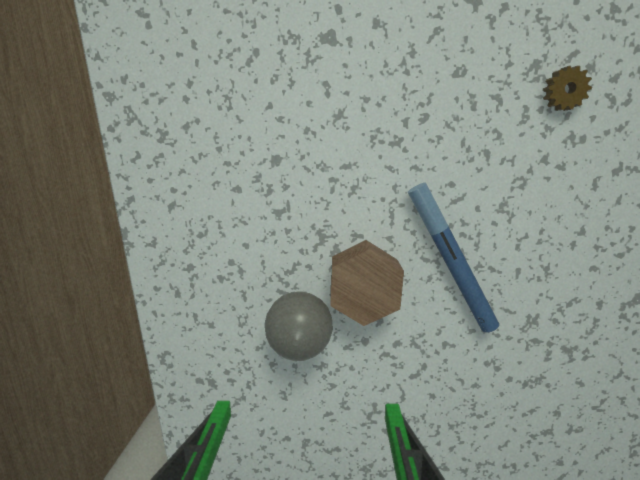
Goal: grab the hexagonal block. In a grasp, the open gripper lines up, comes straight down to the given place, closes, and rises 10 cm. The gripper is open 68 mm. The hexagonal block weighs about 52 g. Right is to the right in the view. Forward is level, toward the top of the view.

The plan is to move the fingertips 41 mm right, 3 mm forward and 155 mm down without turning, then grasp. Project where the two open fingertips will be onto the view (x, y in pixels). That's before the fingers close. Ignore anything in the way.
(327, 281) and (408, 282)

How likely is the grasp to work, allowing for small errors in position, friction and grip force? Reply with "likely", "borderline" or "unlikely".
likely

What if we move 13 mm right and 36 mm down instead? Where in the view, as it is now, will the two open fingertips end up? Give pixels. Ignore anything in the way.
(272, 364) and (400, 366)

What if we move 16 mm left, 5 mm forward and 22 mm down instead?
(209, 368) and (346, 370)
